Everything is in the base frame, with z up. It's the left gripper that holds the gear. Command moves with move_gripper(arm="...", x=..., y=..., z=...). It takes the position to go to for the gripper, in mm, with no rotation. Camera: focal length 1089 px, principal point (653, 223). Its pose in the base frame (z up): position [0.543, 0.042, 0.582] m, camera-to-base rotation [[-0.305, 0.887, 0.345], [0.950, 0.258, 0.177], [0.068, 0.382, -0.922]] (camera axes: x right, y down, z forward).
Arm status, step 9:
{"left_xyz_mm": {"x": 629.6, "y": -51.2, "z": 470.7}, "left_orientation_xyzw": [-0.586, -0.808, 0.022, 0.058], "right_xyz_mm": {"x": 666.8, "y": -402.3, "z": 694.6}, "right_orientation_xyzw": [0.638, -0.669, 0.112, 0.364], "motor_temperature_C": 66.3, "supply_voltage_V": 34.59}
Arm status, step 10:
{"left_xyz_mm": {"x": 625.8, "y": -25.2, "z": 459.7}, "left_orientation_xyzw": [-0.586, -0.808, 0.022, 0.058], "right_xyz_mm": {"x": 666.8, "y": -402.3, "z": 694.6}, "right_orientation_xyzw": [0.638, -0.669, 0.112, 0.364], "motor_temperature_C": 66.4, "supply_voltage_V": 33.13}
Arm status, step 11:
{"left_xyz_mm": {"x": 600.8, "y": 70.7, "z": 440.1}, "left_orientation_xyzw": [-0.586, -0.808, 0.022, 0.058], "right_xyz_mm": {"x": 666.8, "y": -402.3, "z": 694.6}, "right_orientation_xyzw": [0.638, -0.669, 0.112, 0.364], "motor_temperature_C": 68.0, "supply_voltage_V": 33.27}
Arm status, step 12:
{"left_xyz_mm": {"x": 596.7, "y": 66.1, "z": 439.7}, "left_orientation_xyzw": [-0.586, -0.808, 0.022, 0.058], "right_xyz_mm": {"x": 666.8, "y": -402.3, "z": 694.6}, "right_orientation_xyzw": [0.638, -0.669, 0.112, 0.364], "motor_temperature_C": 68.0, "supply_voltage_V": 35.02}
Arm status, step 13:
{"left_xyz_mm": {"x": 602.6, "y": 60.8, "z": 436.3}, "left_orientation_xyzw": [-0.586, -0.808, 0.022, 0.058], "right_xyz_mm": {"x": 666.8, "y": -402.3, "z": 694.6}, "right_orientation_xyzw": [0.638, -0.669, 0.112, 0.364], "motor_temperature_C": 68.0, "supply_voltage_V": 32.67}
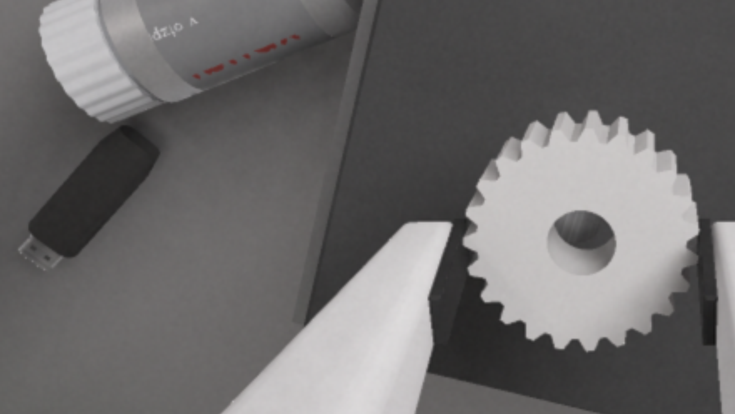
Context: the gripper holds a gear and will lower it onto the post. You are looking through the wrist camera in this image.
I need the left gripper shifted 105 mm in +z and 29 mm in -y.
move_gripper(arm="left", x=602.6, y=31.8, z=541.3)

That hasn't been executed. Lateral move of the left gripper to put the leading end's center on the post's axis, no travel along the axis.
move_gripper(arm="left", x=603.8, y=59.5, z=436.3)

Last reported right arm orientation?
[0.638, -0.669, 0.112, 0.364]
